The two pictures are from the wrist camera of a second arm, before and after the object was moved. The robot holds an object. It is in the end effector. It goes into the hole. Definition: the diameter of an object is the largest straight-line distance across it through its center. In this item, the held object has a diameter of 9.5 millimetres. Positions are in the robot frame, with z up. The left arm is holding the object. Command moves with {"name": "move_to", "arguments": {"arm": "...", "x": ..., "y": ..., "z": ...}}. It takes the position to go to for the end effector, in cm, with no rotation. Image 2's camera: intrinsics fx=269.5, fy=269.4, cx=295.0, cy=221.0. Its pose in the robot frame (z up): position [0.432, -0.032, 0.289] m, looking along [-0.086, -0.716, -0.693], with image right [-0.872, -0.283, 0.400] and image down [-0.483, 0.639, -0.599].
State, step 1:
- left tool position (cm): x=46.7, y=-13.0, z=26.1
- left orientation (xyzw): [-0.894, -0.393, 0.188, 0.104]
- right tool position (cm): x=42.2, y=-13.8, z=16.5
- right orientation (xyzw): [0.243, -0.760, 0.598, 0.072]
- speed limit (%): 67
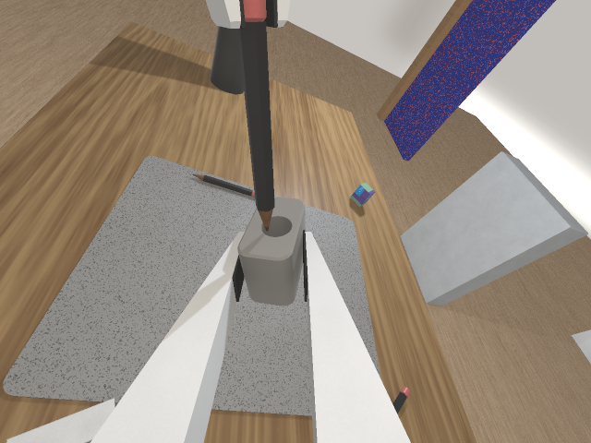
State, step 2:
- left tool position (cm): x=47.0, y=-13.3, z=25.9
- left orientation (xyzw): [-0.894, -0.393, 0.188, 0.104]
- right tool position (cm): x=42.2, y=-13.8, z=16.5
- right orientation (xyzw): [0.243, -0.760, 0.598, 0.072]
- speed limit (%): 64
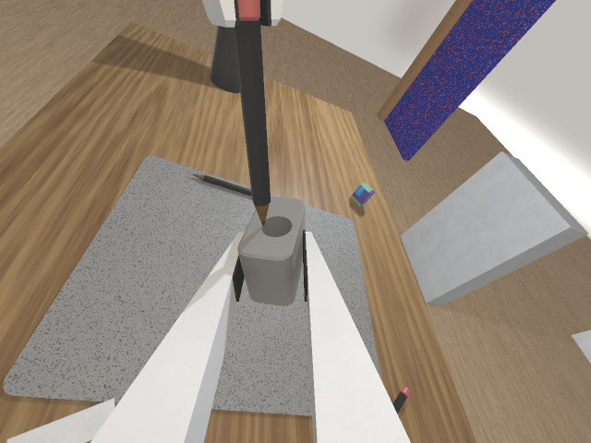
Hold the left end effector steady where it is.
{"name": "move_to", "arguments": {"arm": "left", "x": 47.0, "y": -13.3, "z": 25.9}}
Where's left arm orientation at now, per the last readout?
[-0.894, -0.393, 0.188, 0.104]
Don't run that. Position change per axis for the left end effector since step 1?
x=0.3, y=-0.3, z=-0.2
